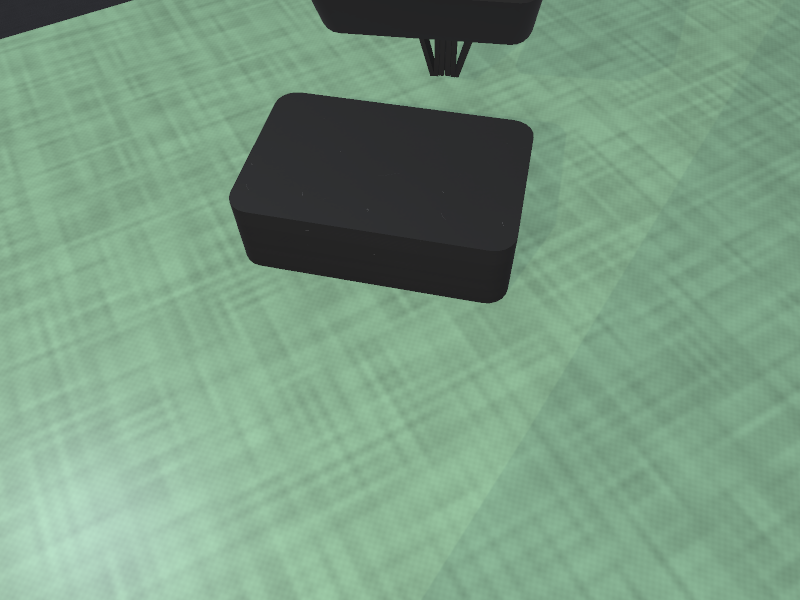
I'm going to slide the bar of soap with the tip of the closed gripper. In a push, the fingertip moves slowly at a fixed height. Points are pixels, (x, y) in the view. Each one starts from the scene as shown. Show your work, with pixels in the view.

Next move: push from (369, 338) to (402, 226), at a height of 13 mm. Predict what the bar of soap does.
Center of mass: (387, 192)
Looking along the push, its line passes 7 mm right of the center of mass.
Pushing on the right turns it counterclockwise.
Answer: It slides, and turns counterclockwise by about 10° (seen from above).

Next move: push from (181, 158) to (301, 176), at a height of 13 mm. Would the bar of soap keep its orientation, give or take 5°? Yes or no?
Center of mass: (387, 192)
The line of the push goes through the center of mass.
That leaves almost no lever to turn it.
Answer: Yes

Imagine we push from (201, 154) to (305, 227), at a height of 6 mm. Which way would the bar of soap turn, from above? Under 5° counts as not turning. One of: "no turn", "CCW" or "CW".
Center of mass: (387, 192)
Looking along the push, its line passes 22 mm right of the center of mass.
Pushing on the right turns it counterclockwise.
Answer: CCW
